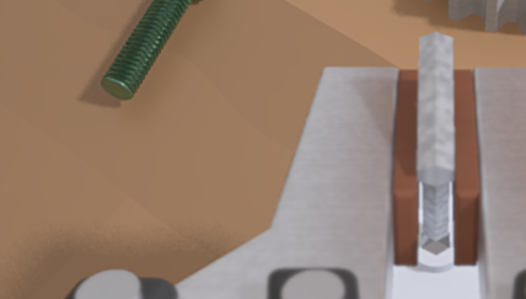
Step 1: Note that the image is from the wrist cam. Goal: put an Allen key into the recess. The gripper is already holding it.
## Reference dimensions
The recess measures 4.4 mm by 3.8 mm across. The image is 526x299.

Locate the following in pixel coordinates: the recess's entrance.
(435, 240)
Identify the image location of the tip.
(435, 228)
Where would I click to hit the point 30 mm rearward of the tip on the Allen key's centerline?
(435, 103)
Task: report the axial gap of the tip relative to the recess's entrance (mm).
2 mm
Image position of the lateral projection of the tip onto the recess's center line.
(435, 232)
